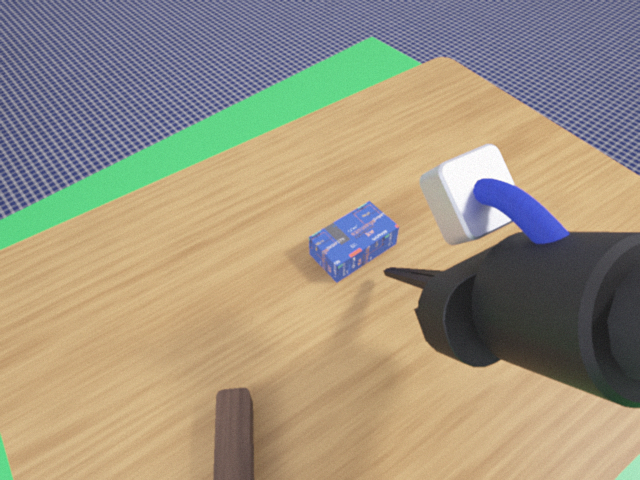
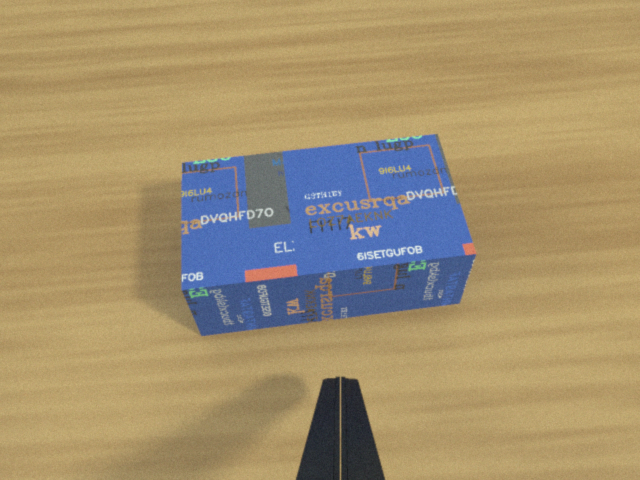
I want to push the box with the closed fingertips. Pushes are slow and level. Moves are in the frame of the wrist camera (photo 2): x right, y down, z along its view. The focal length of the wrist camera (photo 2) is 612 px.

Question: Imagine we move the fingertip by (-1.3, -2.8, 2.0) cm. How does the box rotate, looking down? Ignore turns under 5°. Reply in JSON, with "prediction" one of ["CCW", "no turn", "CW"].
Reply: {"prediction": "CW"}
